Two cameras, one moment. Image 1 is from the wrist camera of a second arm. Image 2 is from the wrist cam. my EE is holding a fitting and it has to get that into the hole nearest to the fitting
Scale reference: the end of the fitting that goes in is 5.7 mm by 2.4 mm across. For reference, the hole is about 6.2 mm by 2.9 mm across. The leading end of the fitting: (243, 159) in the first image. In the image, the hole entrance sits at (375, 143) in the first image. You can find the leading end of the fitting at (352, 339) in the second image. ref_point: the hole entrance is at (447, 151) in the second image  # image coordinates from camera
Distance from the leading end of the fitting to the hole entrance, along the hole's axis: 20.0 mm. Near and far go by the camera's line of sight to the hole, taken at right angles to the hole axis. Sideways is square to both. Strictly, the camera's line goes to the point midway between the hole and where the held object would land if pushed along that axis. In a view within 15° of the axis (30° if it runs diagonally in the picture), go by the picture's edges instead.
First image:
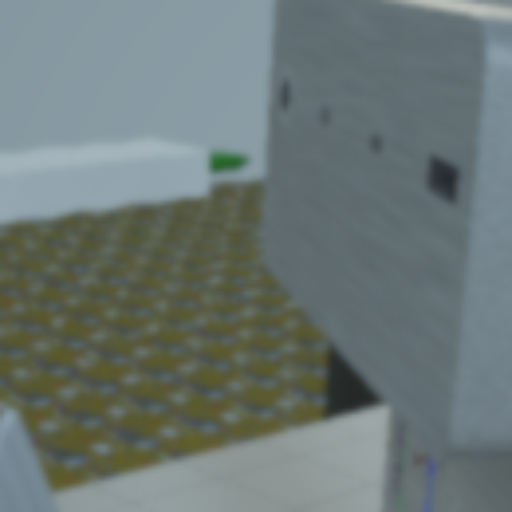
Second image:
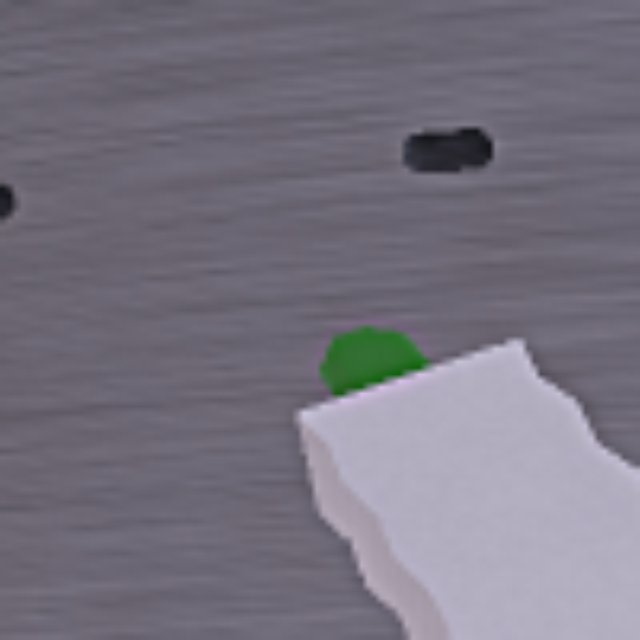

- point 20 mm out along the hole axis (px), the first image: (247, 134)
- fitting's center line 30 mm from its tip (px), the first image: (74, 178)
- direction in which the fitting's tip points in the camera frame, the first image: [0.57, -0.21, 0.79]
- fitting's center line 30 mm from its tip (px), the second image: (530, 570)
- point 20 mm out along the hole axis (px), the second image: (368, 276)
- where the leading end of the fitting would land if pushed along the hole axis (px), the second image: (431, 208)
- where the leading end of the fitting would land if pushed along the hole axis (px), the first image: (371, 166)

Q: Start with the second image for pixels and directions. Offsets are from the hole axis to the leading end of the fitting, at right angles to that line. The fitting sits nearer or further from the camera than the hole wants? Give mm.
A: Further, 4.2 mm.

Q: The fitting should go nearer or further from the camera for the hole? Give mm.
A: Nearer, 4.2 mm.

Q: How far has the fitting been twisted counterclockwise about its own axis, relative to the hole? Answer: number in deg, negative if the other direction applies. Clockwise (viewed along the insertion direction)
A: 0

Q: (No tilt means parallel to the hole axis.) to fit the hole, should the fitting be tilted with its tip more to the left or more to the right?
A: right

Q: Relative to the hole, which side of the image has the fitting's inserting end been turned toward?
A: Left

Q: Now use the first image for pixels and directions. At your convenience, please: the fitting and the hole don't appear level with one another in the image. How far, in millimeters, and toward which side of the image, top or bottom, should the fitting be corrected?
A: Toward the top, 3.7 mm
